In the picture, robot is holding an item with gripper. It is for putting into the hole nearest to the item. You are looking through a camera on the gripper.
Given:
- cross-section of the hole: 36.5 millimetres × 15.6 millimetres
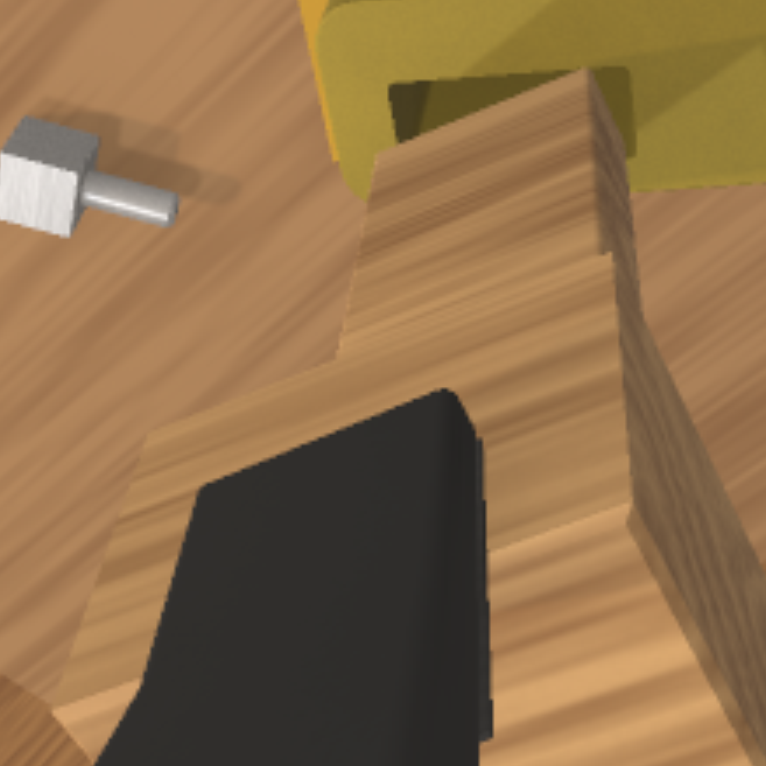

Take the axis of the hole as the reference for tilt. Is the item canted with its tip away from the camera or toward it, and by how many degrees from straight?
Tip away from the camera, 5°

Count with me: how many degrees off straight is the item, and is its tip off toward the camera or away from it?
5 degrees, away from the camera.

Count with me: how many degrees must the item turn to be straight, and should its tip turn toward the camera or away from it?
5 degrees, toward the camera.

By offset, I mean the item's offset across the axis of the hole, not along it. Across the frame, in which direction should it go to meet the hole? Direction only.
right

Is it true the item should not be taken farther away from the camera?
Yes

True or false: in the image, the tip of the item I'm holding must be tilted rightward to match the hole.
True

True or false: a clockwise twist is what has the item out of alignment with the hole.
False
